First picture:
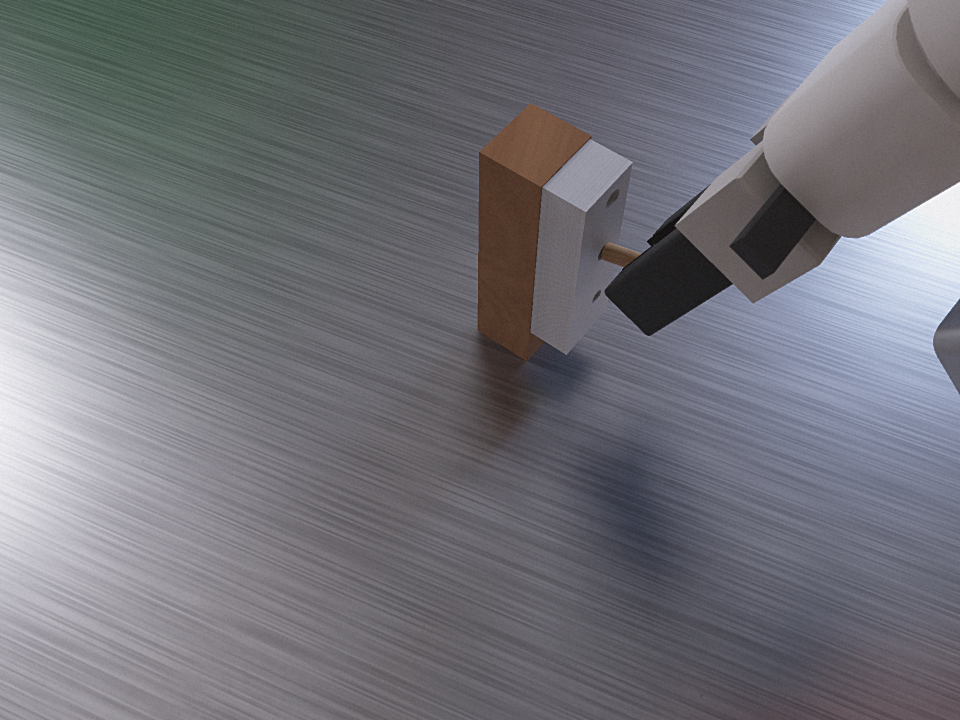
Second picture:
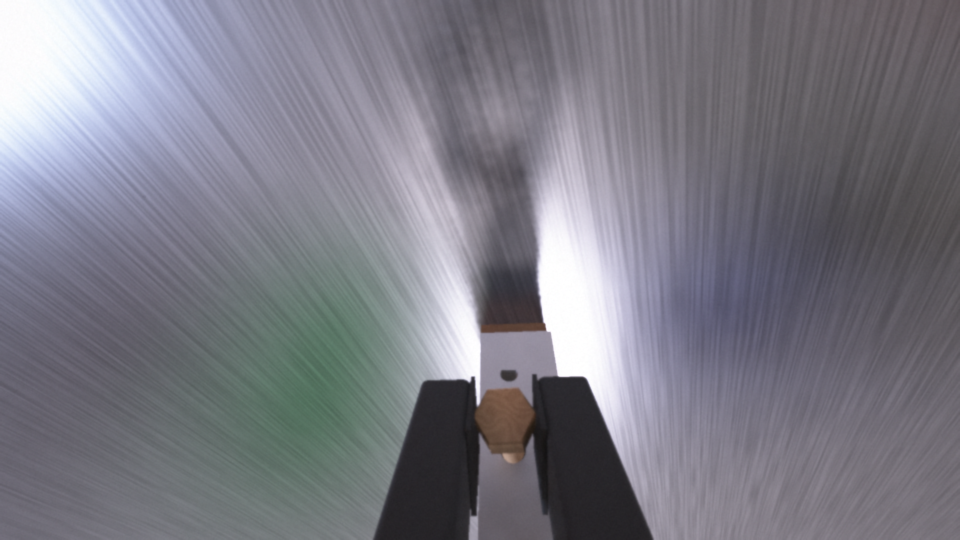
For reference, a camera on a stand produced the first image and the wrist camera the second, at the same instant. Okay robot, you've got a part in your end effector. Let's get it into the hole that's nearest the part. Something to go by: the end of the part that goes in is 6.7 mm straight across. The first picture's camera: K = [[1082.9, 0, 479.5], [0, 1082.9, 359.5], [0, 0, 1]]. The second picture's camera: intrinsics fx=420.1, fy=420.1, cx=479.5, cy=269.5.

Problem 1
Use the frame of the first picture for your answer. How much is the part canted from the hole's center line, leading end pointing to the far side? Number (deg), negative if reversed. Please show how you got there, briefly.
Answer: Leading end at (606, 251)
10 mm back along its center line: (630, 259)
If it were straight, that would be at (629, 264)
The difference has a component of 0.8 px to the near side
At about 0.74 px/mm, that's 0.8 / 0.74 = 1.1 mm
Its back end leans asin(1.1 / 10) = 6° that way, so its leading end points to the far side
Final answer: 6

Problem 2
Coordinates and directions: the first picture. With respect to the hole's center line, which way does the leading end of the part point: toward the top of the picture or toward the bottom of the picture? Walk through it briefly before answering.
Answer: Leading end at (606, 251)
10 mm back along its center line: (630, 259)
If it were straight, that would be at (629, 264)
The difference has a component of 4.9 px toward the top of the picture
At about 2.86 px/mm, that's 4.9 / 2.86 = 1.7 mm
Its back end leans asin(1.7 / 10) = 10° that way, so its leading end points toward the bottom of the picture
Final answer: Down

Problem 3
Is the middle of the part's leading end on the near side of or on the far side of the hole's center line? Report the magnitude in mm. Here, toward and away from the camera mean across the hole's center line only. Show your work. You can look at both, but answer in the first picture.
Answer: The first picture: leading end at (606, 251), hole at (603, 251)
The second picture: leading end at (513, 451), hole at (513, 450)
Let g be the gap along the axis, d the offset away from the first picture's camera, and s the offset downward in the first picture
s ≈ -0.5 mm
In the first picture it looks 0.6 mm out along the axis: 0.96 g + 0.28 d = 0.6
In the second picture it looks 0.0 mm across the axis (right is positive): -0.62 d + 0.79 s = 0.0
Solving: g = 0.8 mm, d = -0.6 mm
Final answer: 0.6 mm to the near side

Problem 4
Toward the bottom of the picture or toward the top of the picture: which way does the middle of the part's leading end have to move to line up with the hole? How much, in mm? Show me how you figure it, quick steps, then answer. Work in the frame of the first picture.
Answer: Leading end at (606, 251), hole at (603, 251)
Gap along the axis ≈ 0.8 mm
Pushed straight in, it lands at (604, 250)
Its miss has a component of 1.3 px toward the top of the picture
Scale that way ≈ 2.82 px/mm
Offset = 1.3 / 2.82 = 0.5 mm
Final answer: 0.5 mm down
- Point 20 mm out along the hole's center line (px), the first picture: (651, 278)
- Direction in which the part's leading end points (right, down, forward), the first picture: [-0.82, -0.35, 0.45]
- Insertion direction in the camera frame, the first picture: [-0.79, -0.51, 0.33]
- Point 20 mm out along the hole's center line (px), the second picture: (512, 414)
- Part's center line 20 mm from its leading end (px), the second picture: (507, 429)
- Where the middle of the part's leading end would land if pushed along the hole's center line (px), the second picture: (513, 452)
